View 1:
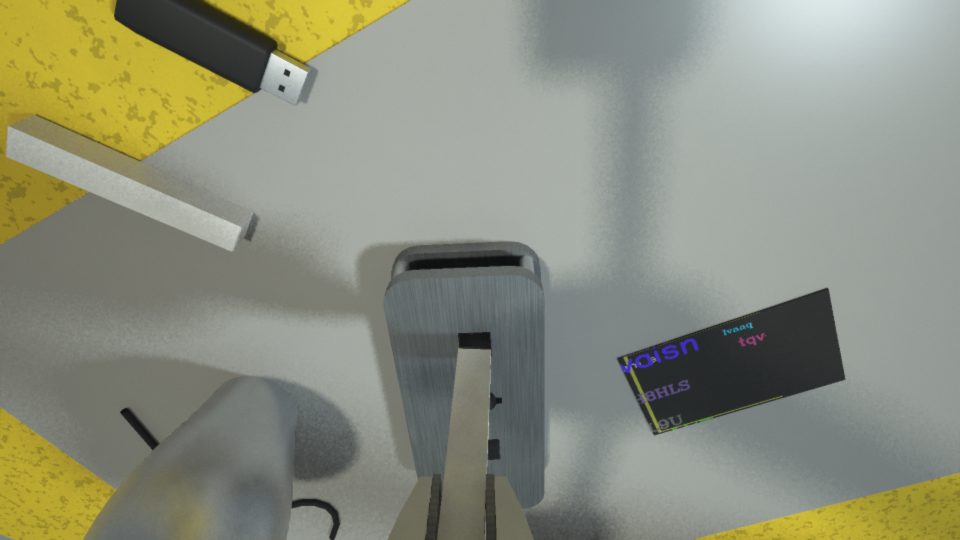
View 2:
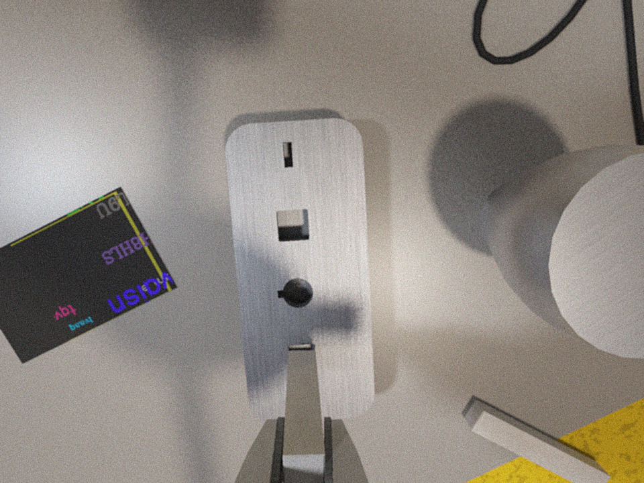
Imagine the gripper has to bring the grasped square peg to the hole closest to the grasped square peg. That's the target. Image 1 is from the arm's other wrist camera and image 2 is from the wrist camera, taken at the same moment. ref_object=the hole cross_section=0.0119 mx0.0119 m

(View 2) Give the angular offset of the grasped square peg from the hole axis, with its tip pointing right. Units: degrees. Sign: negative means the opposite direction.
-1

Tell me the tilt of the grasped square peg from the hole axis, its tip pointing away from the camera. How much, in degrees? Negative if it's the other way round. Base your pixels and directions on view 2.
0

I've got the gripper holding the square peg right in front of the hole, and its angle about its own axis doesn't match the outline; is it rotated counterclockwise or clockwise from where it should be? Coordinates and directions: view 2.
It's rotated 4° clockwise from where it should be.

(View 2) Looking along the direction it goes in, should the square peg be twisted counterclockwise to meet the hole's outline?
Yes.

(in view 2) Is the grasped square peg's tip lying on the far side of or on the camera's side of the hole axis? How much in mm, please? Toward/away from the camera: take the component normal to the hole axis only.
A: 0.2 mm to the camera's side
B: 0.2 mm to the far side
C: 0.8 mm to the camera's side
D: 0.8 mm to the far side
C

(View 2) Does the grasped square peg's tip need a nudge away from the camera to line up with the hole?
yes
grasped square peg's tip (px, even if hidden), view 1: (474, 360)
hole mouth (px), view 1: (475, 344)
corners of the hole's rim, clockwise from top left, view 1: (457, 333), (490, 331), (491, 356), (460, 357)
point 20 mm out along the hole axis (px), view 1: (473, 383)
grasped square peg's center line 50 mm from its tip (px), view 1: (466, 480)
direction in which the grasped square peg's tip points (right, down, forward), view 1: [0.04, -0.55, 0.83]
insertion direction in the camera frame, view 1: [0.02, -0.55, 0.84]
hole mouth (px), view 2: (302, 357)
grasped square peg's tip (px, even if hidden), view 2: (302, 362)
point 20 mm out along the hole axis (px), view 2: (301, 377)
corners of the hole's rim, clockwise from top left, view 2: (288, 345), (315, 343), (316, 369), (290, 371)
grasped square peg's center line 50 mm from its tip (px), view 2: (303, 425)
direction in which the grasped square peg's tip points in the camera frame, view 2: [-0.04, -0.16, 0.99]
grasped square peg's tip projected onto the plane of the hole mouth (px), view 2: (302, 355)
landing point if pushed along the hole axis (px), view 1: (475, 346)
